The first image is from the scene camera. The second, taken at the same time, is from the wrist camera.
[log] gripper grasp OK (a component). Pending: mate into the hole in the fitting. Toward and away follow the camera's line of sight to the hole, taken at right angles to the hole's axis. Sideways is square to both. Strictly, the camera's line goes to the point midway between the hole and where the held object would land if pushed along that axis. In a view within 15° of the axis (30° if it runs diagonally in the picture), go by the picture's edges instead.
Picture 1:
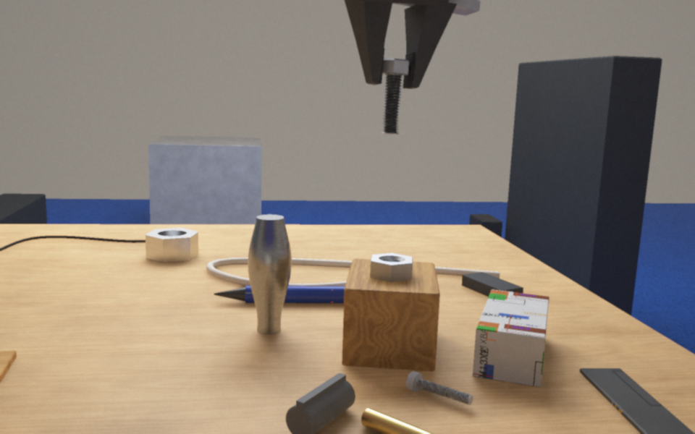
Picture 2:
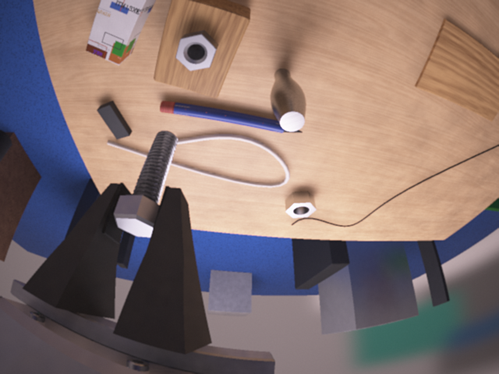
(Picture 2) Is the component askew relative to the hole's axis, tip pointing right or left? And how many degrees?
0.4° right

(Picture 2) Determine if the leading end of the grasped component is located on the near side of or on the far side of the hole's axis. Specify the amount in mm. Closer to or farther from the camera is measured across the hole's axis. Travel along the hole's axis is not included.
9.5 mm to the far side

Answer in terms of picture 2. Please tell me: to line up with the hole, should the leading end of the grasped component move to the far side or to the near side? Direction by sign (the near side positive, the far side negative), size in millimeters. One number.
9.5

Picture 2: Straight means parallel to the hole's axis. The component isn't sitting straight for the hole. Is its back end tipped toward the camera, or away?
Away

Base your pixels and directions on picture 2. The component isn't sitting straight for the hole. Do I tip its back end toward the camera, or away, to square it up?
Toward

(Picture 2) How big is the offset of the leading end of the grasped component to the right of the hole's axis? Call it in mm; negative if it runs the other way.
6.0

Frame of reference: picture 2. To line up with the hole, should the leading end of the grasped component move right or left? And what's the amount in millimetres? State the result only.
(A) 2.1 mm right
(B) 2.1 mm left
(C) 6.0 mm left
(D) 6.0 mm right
C

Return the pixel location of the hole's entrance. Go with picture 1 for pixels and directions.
(391, 258)

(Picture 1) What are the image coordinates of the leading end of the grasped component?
(390, 134)

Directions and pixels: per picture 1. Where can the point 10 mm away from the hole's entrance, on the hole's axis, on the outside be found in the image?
(392, 241)

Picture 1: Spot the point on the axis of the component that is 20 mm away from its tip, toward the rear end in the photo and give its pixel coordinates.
(392, 98)

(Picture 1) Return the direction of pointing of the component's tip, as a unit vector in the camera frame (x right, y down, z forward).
[-0.05, 0.99, 0.14]

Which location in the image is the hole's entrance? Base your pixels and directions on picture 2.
(195, 53)

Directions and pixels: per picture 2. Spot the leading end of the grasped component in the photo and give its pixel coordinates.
(167, 138)

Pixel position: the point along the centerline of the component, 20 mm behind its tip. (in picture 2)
(152, 176)

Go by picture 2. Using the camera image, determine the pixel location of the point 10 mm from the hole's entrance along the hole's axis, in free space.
(191, 58)

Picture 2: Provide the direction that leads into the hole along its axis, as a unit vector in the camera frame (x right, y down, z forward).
[0.01, -0.79, 0.61]

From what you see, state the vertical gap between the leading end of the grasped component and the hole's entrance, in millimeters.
69.4

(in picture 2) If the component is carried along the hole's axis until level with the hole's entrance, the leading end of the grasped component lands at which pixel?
(197, 69)

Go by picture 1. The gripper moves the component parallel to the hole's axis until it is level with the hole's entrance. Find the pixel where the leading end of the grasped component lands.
(384, 253)

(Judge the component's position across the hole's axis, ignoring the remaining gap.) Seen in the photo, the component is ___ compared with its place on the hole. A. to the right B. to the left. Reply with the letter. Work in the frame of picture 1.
B

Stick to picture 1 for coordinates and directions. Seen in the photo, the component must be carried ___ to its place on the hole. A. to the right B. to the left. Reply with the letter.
A

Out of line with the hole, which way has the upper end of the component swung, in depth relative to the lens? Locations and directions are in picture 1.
Away from the lens

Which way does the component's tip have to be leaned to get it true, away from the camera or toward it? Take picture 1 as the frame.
Away
